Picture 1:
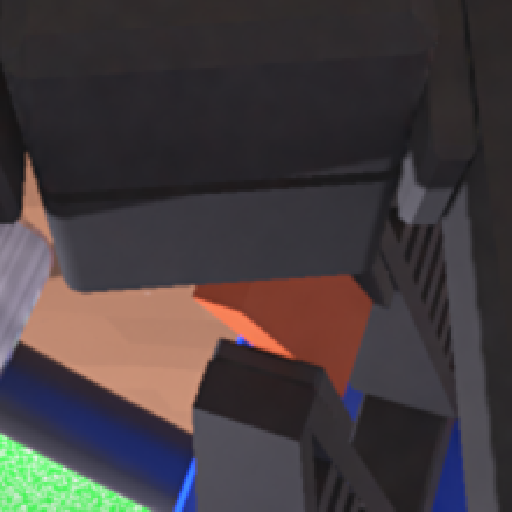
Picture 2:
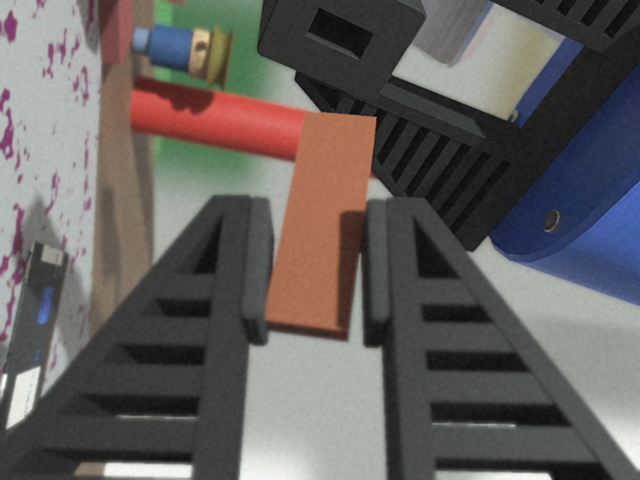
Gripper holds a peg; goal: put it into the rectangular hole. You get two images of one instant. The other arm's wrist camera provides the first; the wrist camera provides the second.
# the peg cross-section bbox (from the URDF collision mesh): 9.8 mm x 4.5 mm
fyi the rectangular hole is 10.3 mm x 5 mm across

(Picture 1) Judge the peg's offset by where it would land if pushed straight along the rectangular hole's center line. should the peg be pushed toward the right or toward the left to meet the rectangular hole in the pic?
toward the left

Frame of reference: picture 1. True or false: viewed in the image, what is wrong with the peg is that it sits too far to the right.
True

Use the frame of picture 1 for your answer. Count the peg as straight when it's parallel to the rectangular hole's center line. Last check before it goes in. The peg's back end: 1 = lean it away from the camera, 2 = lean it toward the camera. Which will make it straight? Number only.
2

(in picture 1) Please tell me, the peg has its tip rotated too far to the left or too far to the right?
Too far to the left.

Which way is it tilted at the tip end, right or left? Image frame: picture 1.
left

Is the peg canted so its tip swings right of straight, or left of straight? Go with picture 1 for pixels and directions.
Left
